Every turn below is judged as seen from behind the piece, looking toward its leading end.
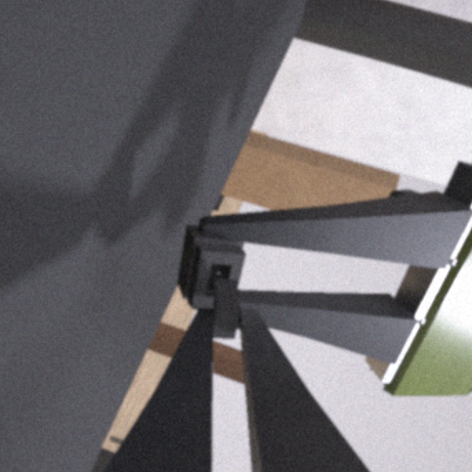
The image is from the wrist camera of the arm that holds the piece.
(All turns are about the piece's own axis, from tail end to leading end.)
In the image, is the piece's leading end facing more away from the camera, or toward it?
away
